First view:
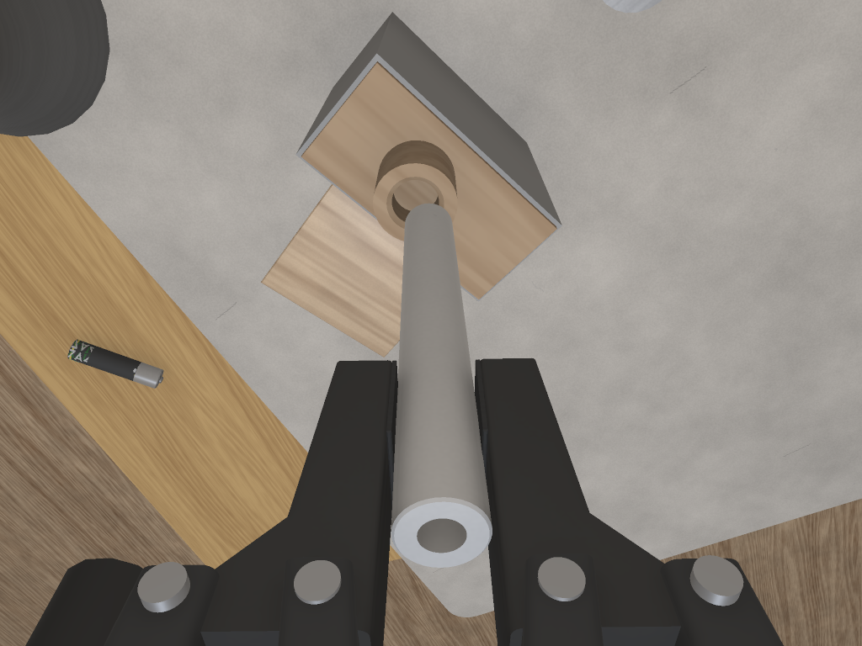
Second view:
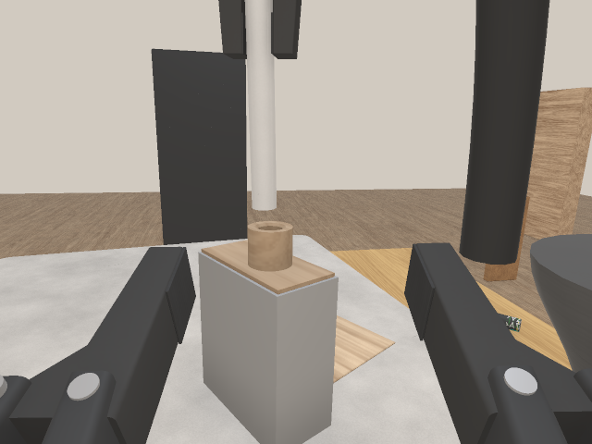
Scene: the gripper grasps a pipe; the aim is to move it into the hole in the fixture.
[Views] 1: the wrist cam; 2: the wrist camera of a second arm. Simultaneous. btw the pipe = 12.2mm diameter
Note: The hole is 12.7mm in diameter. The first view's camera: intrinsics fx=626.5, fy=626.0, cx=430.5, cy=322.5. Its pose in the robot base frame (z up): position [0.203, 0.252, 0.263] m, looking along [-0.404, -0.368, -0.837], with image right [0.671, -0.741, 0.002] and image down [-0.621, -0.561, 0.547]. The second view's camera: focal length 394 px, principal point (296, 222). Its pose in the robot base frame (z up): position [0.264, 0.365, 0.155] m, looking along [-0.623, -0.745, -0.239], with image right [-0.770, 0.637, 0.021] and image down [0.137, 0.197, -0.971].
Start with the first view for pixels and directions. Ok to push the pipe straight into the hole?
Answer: Not yet. Swing the pipe's tail end 3° away from the camera, pivoting on its tip. Move the pipe 3.6 mm left and 2.0 mm toward the camera. Then push it straight in.
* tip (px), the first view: (428, 226)
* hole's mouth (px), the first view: (415, 204)
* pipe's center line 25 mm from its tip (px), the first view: (430, 268)
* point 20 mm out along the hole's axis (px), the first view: (413, 237)
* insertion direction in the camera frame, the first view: [0.00, -0.55, 0.84]
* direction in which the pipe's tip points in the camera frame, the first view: [-0.02, -0.51, 0.86]
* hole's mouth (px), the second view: (270, 226)
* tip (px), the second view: (264, 207)
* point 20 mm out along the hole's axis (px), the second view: (270, 186)
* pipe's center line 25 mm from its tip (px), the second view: (263, 156)
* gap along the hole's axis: 9.0 mm
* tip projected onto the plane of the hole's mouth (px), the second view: (264, 224)
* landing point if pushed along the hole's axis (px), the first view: (428, 212)

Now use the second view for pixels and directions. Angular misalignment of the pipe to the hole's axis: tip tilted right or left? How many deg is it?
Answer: right, 2°

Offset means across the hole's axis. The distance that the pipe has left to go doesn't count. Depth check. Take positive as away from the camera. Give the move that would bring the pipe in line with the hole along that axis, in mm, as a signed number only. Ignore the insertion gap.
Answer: -2.8

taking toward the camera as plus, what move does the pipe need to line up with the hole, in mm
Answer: +2.8 mm
